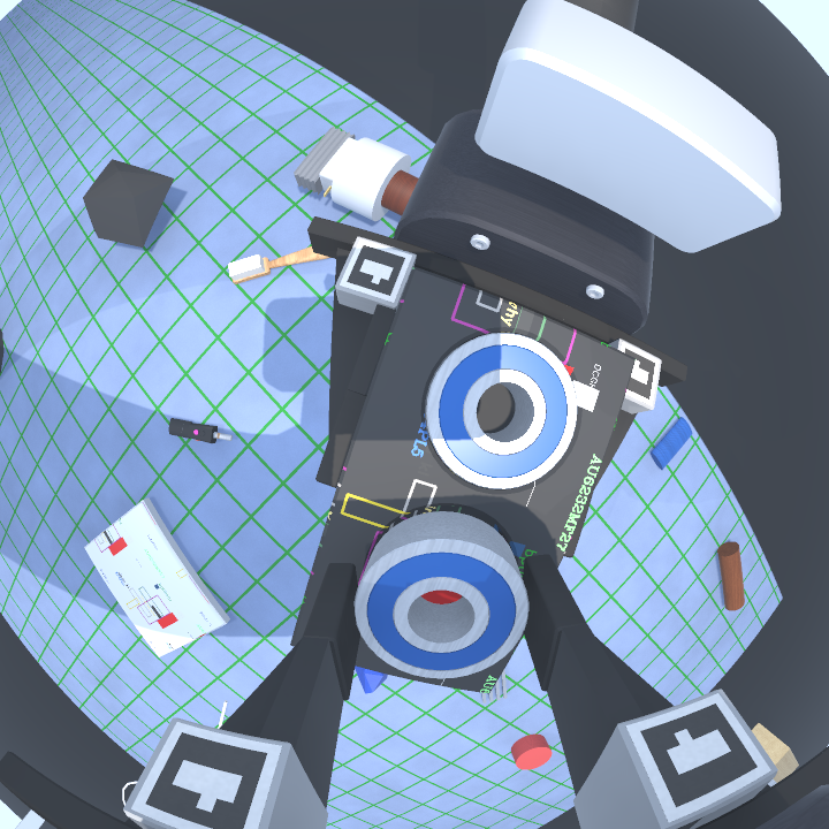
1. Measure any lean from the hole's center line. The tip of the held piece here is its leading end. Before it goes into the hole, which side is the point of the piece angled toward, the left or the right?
It's angled toward the right.

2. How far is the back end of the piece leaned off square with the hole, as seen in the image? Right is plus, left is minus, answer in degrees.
-6°

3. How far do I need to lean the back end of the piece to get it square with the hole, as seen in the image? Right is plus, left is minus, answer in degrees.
6°
